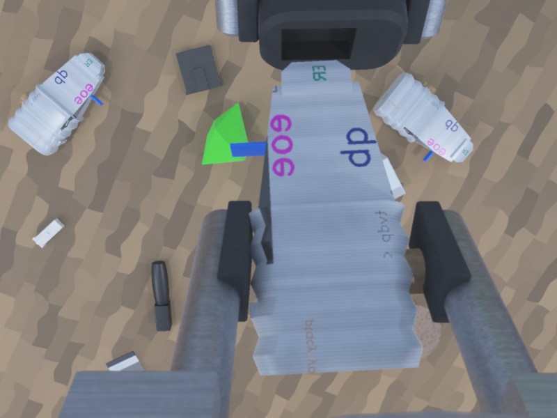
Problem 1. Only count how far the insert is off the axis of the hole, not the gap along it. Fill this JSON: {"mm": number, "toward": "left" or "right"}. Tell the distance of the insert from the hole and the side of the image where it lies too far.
{"mm": 1.4, "toward": "left"}

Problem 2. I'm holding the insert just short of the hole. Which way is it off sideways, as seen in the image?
Left.

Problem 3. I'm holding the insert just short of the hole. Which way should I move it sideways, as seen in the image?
Right.

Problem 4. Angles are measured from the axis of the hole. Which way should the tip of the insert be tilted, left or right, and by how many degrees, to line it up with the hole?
Right, 2 degrees

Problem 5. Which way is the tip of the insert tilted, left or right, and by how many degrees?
Left, 2 degrees

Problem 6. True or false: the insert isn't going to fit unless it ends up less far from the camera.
False

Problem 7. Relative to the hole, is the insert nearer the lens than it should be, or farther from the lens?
Nearer
